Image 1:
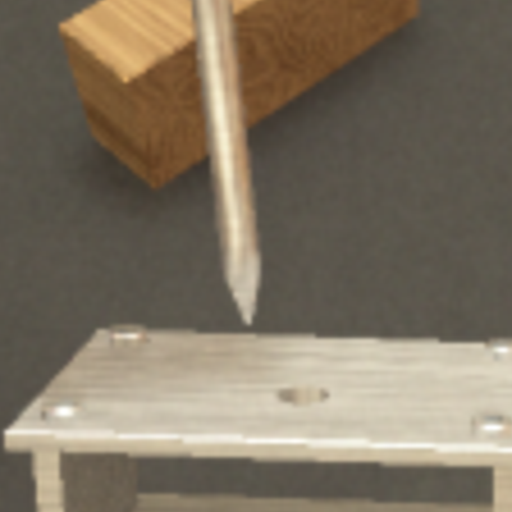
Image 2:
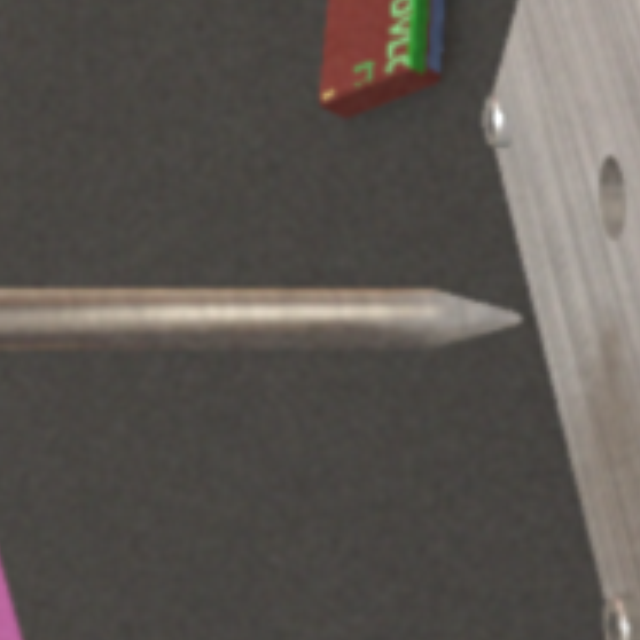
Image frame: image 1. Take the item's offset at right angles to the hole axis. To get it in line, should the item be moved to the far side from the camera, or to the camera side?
To the camera side, 6.9 mm.

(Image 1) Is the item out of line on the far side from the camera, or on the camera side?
On the far side from the camera, 6.9 mm.

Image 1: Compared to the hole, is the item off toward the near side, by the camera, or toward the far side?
Toward the far side, 6.9 mm.

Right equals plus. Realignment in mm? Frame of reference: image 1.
6.5 mm

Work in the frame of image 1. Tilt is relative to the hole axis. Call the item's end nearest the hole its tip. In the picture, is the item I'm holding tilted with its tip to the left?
No

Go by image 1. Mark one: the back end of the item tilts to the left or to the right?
left

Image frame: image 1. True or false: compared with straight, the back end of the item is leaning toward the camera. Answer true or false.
true

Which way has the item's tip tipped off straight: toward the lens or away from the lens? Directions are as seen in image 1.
Away from the lens, by 4.1°.

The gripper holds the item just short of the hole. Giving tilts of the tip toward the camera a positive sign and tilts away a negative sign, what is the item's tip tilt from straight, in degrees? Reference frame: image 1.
-4.1°
